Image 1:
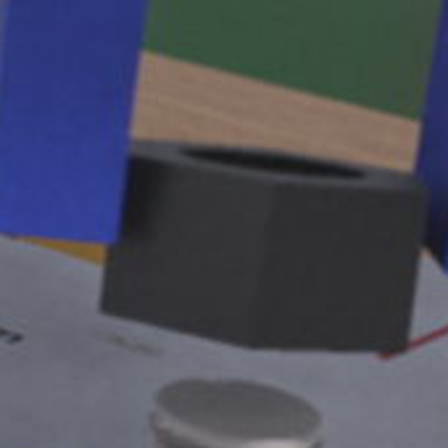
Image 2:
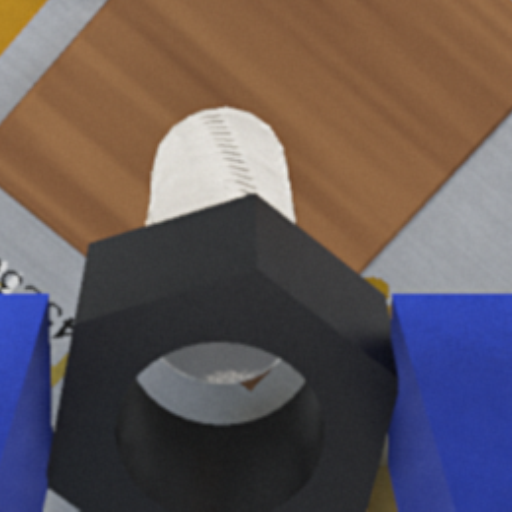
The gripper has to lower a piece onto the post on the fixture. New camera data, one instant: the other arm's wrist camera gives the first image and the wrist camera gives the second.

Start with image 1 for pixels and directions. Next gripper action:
Swing the piece's back end 8° closer to the camera, pivoting on its leading end. Then push it straight on.
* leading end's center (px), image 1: [252, 319]
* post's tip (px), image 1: [239, 407]
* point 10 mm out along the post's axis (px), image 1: [252, 321]
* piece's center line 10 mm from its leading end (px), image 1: [264, 227]
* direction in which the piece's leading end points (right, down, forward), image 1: [-0.12, 0.99, 0.12]
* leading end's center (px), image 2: [221, 343]
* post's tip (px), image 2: [220, 307]
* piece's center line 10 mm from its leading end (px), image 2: [220, 394]
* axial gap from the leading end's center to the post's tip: 10 mm
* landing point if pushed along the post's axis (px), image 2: [221, 307]
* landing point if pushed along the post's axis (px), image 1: [238, 407]
